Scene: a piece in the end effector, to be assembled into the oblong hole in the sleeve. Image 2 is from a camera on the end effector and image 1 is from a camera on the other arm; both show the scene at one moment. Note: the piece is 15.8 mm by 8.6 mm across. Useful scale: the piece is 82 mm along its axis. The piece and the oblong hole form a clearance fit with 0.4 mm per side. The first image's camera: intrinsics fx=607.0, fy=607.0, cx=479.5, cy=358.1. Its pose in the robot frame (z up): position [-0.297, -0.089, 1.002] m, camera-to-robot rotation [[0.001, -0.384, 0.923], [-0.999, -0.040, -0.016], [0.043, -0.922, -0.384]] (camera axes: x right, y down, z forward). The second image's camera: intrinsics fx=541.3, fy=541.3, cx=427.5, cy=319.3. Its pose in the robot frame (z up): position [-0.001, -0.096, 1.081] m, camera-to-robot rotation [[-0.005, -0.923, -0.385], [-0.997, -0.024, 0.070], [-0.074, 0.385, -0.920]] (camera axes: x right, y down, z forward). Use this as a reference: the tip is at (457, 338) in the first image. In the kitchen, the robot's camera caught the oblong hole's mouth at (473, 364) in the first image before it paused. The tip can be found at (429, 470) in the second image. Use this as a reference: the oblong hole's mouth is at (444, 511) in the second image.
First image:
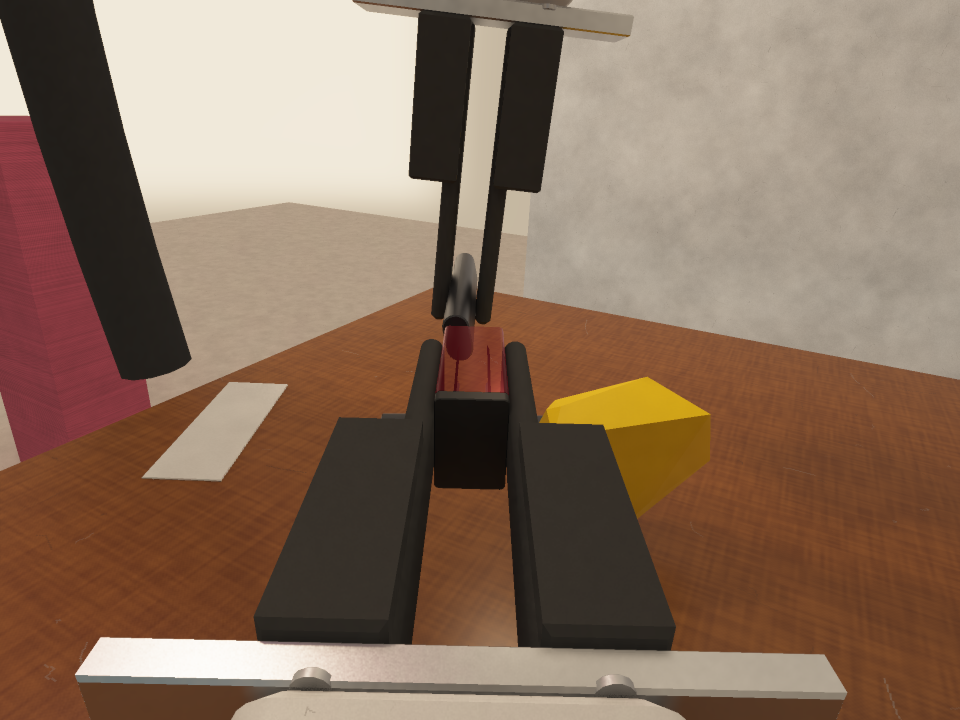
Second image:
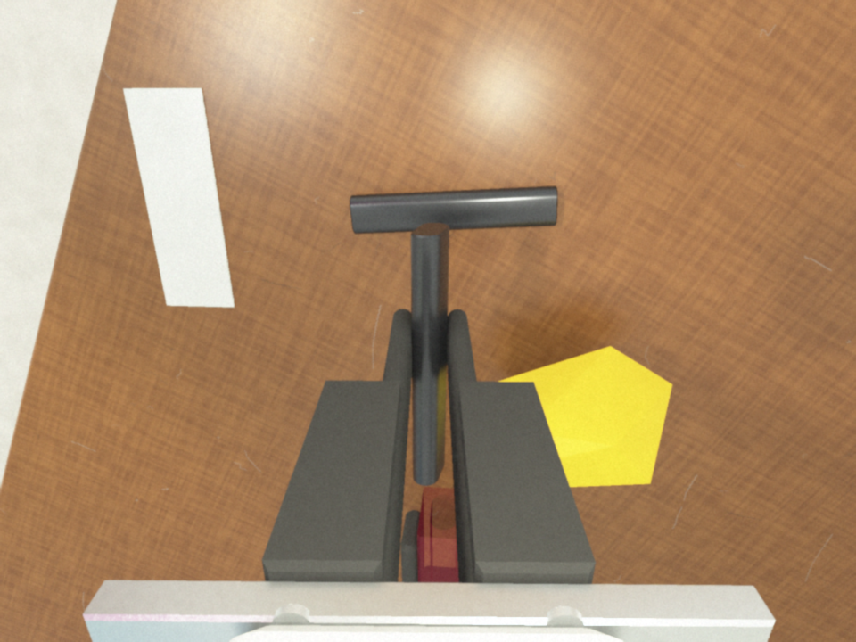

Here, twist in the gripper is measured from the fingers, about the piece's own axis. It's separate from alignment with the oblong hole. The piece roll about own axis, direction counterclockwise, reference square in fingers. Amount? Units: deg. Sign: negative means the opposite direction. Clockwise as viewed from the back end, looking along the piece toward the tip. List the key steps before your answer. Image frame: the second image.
Across its tip, its midline runs from (418, 468) to (440, 473)
Square in the fingers, that would run from (417, 470) to (440, 471)
So it's rolled about 16° clockwise
Final answer: -16

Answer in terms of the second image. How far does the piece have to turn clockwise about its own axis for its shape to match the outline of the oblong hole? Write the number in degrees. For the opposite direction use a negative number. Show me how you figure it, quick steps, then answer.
Across its tip, its midline runs from (418, 468) to (440, 473)
Matched to the oblong hole, that would run from (417, 470) to (440, 471)
So it's rolled about 12° clockwise
Final answer: -12

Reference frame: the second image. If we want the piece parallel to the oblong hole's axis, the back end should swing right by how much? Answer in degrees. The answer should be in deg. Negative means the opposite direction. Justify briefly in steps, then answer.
Tip at (429, 470)
50 mm back along its center line: (429, 335)
If it were straight, that would be at (427, 335)
The difference has a component of 1.9 px right
At about 3.38 px/mm, that's 1.9 / 3.38 = 0.6 mm
Its back end leans asin(0.6 / 50) = 1° that way, so its tip points left
Final answer: -1

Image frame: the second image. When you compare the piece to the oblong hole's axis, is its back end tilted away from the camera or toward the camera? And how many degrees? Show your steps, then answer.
Tip at (429, 470)
50 mm back along its center line: (429, 335)
If it were straight, that would be at (427, 335)
The difference has a component of 0.9 px away from the camera
At about 1.48 px/mm, that's 0.9 / 1.48 = 0.6 mm
Its back end leans asin(0.6 / 50) = 1° that way, so its tip points toward the camera
Final answer: Away, 1°

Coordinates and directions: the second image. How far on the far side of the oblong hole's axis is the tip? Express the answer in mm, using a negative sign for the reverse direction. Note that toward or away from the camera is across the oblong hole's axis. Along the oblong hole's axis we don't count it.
-0.3
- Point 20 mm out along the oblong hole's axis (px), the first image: (473, 338)
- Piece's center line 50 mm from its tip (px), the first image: (463, 291)
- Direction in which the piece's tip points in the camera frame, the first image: [-0.01, 0.40, -0.92]
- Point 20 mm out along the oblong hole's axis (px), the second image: (444, 465)
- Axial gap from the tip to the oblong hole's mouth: 17.9 mm
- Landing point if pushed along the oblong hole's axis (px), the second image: (429, 512)
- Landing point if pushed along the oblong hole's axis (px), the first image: (455, 362)

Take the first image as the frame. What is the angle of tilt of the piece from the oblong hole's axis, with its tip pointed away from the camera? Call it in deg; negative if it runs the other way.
-1
